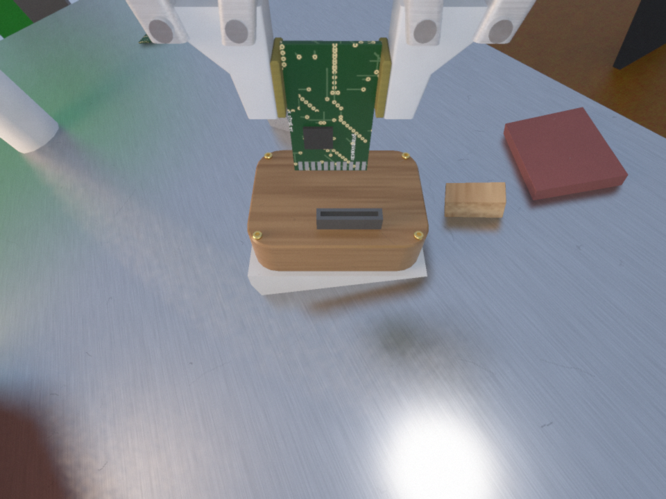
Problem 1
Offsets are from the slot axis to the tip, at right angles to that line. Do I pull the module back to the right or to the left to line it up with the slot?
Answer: right

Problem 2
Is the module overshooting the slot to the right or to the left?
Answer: left

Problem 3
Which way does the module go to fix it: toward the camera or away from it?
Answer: Away from the camera, 8.1 mm.

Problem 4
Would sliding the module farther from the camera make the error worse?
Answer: No
